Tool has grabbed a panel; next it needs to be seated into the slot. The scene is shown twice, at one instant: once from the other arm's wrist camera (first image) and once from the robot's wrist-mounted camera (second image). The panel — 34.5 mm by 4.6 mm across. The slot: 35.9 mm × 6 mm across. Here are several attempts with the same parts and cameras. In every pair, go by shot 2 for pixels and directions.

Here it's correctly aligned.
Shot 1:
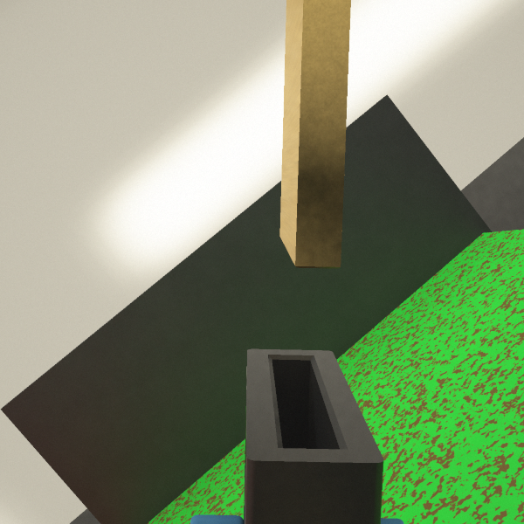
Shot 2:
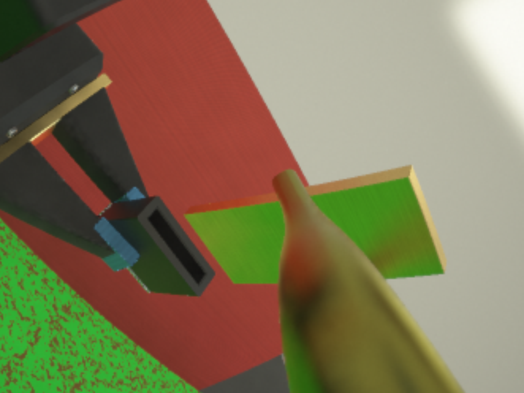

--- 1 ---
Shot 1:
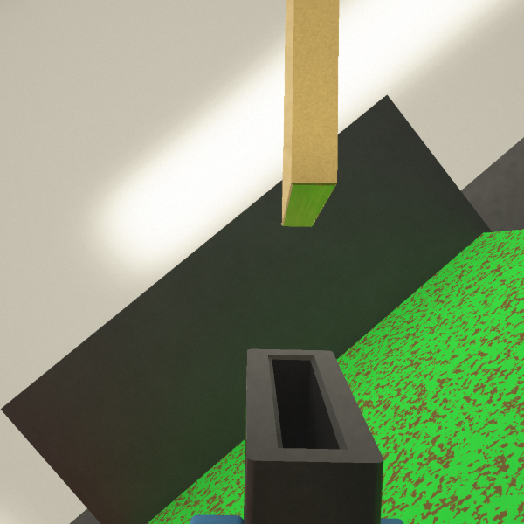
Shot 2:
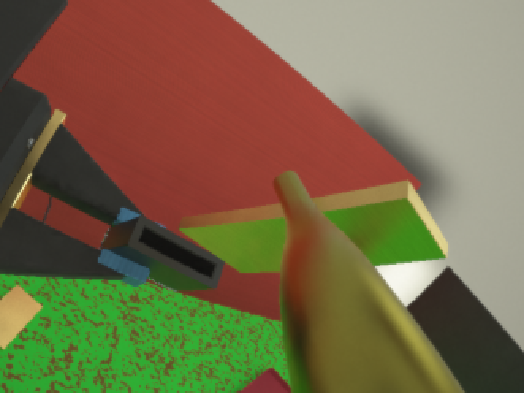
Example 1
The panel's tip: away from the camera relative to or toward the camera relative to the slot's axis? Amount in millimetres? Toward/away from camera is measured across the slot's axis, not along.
Away, 0.1 mm
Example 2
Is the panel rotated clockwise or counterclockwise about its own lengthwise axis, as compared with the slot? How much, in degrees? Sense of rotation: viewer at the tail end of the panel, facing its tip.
Clockwise, 1 degree
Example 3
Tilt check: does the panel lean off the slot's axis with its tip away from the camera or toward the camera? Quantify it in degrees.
Toward, 9 degrees
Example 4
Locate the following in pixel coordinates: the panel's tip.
[212, 246]
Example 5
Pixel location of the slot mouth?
[179, 253]
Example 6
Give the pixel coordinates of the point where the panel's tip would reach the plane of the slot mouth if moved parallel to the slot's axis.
[179, 253]
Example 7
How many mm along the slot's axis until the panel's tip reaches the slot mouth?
23.8 mm
